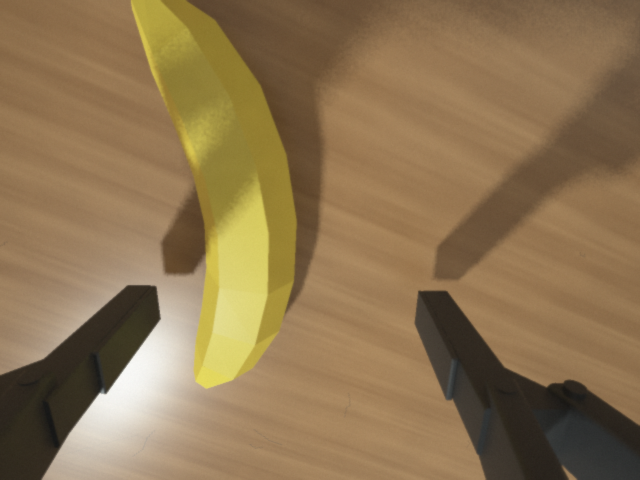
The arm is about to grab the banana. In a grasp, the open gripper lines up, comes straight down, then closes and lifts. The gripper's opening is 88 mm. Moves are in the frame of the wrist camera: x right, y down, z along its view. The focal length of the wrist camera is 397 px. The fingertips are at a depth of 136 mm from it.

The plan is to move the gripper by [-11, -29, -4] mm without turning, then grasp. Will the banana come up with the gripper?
Yes

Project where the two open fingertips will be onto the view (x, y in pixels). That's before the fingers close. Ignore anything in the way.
[120, 216] and [384, 221]

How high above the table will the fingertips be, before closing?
7 mm

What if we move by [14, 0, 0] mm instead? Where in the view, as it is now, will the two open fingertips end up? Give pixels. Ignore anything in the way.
[199, 302] and [455, 307]

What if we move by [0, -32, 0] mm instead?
[159, 207] and [416, 212]

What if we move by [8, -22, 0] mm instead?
[181, 237] and [438, 242]

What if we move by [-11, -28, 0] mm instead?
[127, 221] and [384, 226]
